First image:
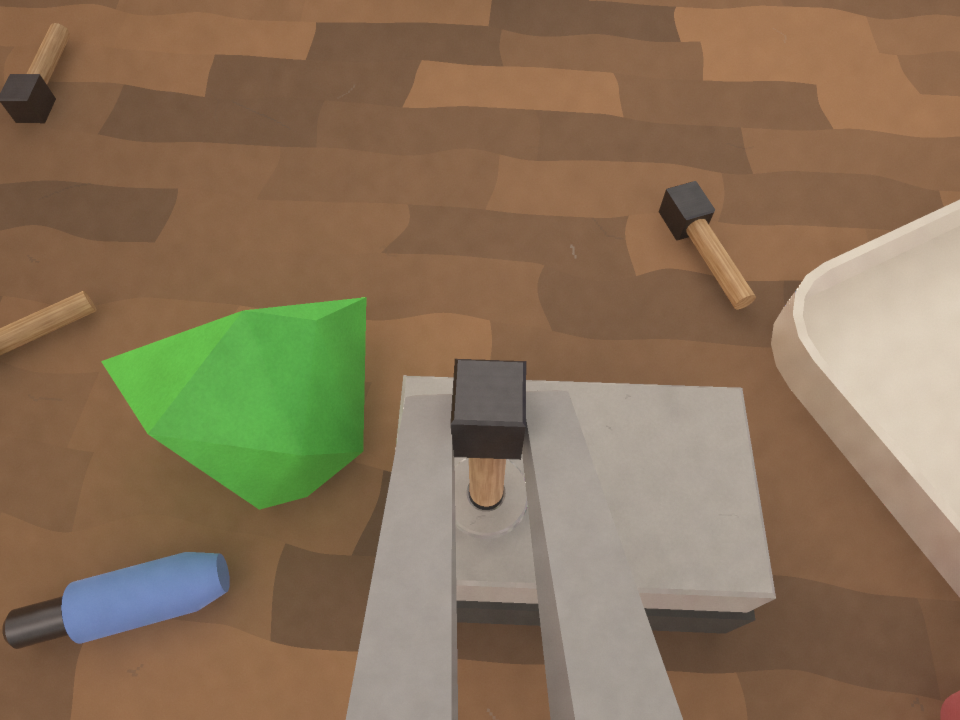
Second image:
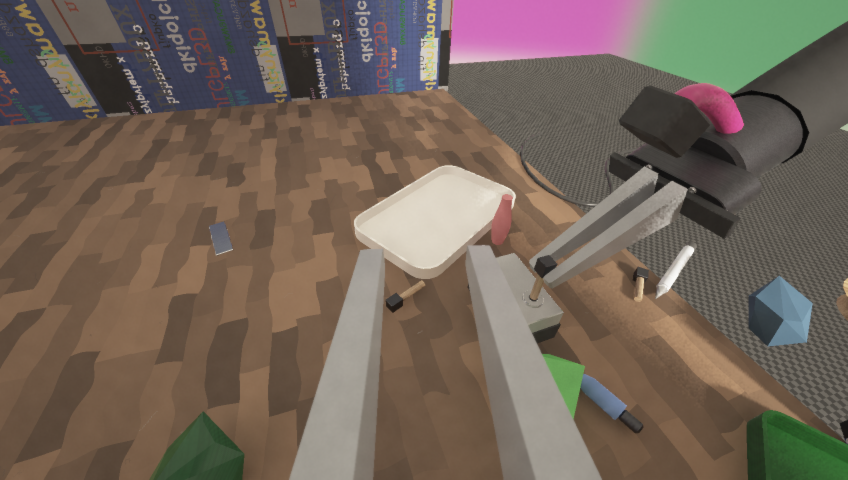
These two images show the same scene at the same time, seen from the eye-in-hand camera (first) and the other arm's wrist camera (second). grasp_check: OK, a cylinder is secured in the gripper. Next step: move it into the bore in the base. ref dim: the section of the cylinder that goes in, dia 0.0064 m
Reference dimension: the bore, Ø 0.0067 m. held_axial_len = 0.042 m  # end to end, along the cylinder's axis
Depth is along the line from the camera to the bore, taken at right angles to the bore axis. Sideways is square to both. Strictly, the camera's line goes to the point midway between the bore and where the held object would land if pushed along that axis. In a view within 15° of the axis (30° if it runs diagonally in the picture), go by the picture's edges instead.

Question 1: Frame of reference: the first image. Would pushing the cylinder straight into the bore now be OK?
Yes. It's lined up and straight, so push it straight in.
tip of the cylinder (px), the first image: (486, 490)
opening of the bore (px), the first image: (486, 492)
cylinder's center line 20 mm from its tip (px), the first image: (487, 450)
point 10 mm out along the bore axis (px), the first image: (486, 474)
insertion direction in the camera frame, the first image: [0.00, 0.48, 0.88]
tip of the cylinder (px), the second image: (533, 296)
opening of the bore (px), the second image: (533, 297)
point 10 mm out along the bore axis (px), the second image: (536, 289)
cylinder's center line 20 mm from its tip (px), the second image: (540, 280)
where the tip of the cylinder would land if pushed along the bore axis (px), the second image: (533, 297)
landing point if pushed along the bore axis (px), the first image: (486, 492)
